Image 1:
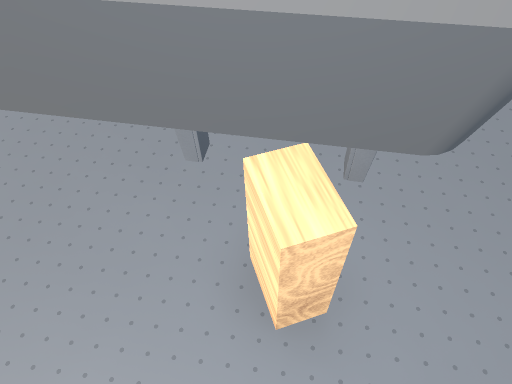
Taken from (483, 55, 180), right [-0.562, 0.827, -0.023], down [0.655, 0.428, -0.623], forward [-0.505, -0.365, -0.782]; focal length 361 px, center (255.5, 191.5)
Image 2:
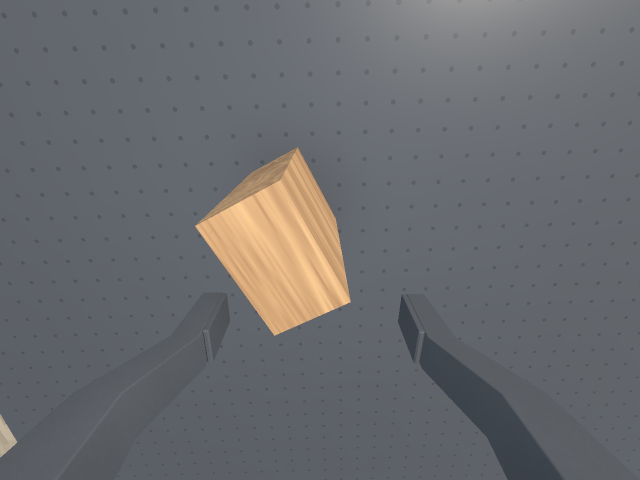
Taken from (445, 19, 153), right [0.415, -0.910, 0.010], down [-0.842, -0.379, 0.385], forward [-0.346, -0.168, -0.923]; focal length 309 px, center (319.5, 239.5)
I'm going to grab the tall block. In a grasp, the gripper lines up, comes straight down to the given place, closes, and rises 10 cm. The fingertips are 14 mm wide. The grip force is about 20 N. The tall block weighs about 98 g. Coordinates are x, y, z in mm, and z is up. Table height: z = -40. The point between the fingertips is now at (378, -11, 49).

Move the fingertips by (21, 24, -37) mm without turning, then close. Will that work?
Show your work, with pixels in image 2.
Open fingertips: (214, 209) and (358, 211)
Their height above the table: 51 mm
Way in: clear.
The fingers overlap it by 45 mm from their tips.
Width at the pads: 41 mm
Once gripped, the pads press on it about 15° from head-on.
Weight: about 98 g
Center of mass: (288, 221), 7 mm horizontally from the middle of where it's gripped
The pads can hold that.
Answer: Yes

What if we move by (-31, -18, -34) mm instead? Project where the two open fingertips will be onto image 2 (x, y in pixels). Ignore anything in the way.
(257, 325) and (383, 326)
